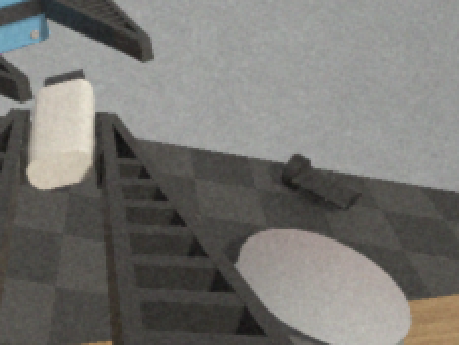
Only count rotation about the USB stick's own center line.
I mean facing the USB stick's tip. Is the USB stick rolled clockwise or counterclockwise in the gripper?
clockwise

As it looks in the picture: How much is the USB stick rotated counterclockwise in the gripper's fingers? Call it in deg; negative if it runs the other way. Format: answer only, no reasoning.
18

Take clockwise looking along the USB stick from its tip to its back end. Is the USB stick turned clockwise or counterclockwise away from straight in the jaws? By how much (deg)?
clockwise, 18°

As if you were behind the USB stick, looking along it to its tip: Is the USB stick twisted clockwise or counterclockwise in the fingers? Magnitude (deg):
counterclockwise, 18°

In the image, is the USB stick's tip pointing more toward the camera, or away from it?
away
